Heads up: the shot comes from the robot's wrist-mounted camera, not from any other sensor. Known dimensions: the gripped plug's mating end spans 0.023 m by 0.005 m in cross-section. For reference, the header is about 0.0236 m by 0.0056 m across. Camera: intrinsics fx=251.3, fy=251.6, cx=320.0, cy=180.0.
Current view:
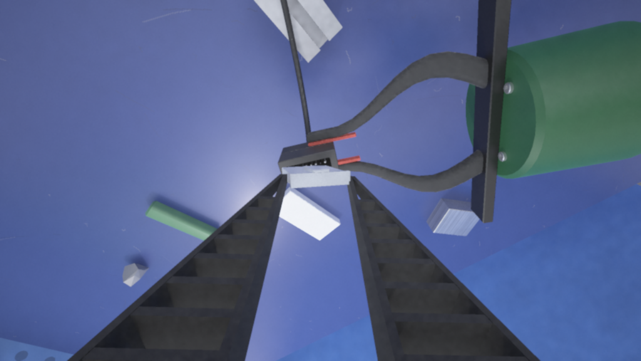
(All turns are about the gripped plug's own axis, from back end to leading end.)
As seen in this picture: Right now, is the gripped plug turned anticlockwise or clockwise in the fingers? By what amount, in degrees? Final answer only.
3° anticlockwise
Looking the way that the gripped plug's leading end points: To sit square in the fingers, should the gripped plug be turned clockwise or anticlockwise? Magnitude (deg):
3° clockwise
